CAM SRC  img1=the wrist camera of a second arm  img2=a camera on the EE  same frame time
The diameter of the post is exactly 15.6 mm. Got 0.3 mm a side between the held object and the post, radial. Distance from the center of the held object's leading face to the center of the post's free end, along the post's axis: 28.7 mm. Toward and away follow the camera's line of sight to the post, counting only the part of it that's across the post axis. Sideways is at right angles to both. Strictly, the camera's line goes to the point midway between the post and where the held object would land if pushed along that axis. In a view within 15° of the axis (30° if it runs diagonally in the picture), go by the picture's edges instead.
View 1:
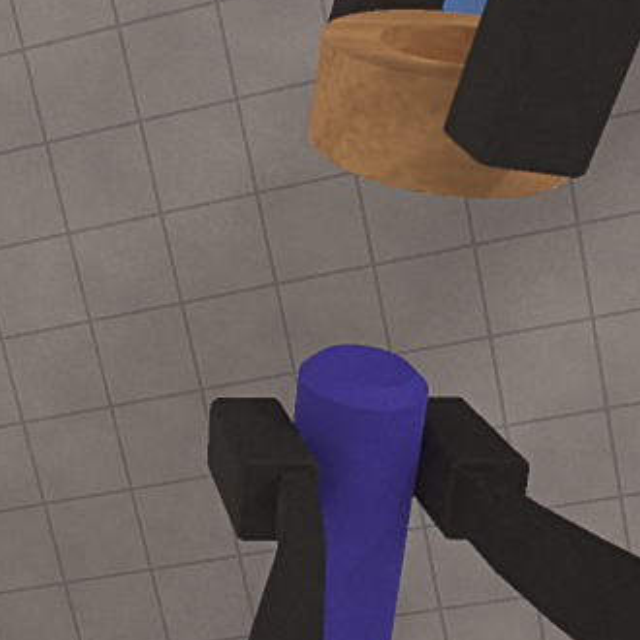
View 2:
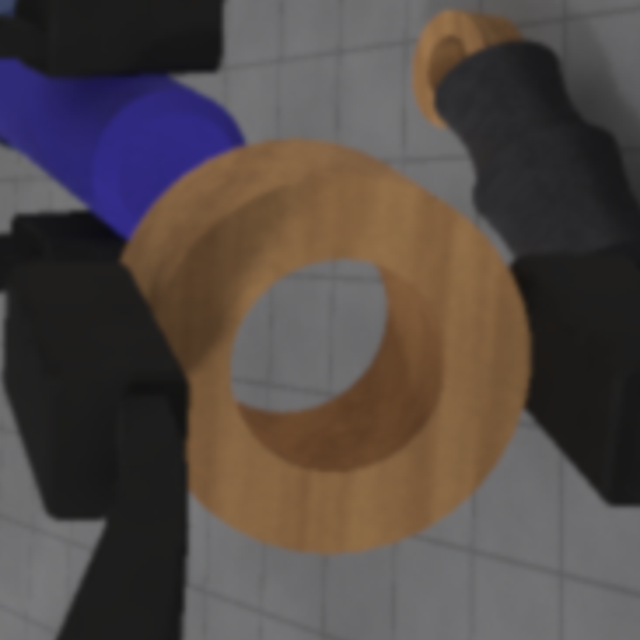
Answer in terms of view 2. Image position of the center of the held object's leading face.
[287, 314]

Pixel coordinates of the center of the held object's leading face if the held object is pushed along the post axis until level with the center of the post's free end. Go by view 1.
[404, 370]

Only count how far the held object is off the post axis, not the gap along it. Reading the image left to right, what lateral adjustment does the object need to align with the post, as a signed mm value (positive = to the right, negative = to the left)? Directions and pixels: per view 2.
+1.4 mm

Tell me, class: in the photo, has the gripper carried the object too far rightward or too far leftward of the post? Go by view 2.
It has carried it too far leftward.

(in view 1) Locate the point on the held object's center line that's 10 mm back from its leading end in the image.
[451, 64]

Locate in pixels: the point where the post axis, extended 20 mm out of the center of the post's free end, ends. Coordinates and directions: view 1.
[383, 214]

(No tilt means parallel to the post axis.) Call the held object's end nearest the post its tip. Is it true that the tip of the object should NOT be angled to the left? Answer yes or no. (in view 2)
no

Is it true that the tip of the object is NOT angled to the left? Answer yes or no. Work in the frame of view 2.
yes

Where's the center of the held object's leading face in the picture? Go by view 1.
[435, 147]

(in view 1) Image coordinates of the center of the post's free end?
[364, 365]

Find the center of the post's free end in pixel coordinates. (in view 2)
[178, 174]

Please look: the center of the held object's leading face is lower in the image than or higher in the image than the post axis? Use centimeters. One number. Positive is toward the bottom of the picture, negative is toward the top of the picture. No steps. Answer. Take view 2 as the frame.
0.45

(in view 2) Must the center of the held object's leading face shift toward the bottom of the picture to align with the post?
No

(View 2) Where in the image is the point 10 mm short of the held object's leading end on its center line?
[327, 355]

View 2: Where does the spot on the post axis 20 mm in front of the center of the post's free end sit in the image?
[261, 229]

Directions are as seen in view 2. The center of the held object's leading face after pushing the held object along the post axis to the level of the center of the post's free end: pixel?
[163, 221]
